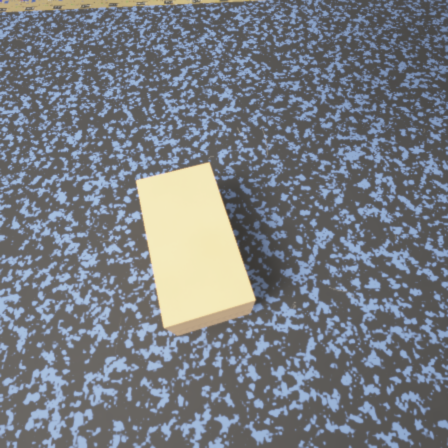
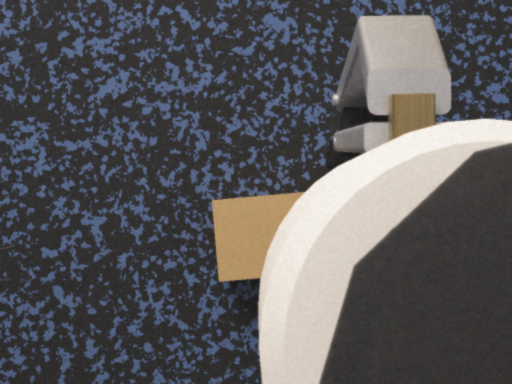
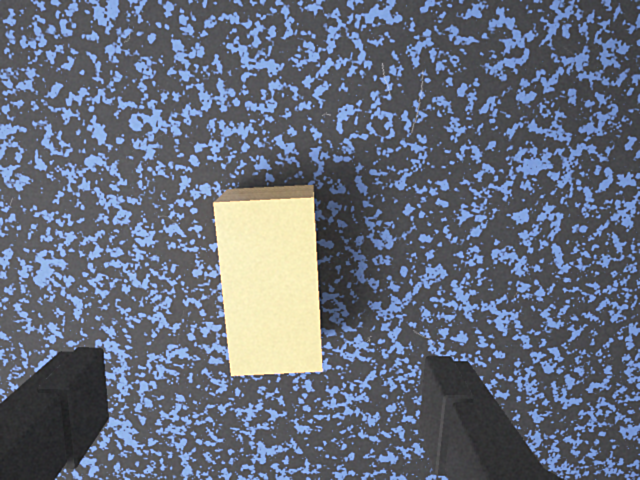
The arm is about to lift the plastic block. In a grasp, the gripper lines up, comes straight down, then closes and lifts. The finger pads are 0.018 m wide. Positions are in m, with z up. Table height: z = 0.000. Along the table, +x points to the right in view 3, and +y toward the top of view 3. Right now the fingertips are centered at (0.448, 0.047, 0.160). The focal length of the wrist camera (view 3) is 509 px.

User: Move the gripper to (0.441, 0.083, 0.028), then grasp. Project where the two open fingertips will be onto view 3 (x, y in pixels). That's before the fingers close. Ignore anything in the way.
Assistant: (190, 173) and (354, 178)

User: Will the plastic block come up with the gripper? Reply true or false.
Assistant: false

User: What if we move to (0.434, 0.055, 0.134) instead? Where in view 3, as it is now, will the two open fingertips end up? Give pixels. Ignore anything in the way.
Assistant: (91, 312) and (358, 319)

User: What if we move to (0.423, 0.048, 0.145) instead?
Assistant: (36, 350) and (320, 357)

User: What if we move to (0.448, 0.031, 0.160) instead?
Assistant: (113, 438) and (418, 445)

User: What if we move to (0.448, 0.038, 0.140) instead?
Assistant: (137, 375) and (405, 381)
